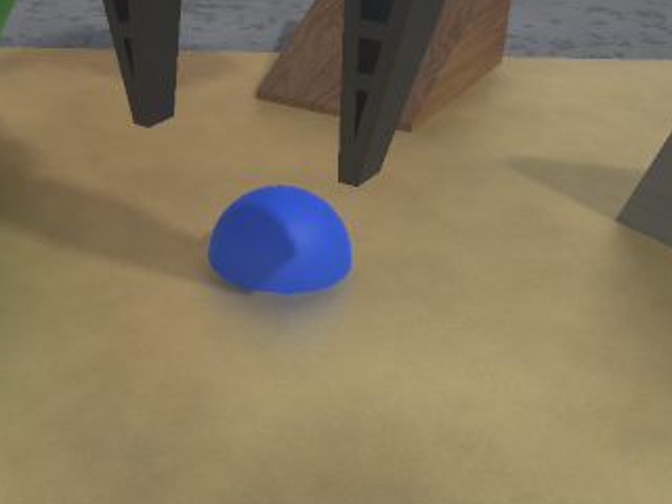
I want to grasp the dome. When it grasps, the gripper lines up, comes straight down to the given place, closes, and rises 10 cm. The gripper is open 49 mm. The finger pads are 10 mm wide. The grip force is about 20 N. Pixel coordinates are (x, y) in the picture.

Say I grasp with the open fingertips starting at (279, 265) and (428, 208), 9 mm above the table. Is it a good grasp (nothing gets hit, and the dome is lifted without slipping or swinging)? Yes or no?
No
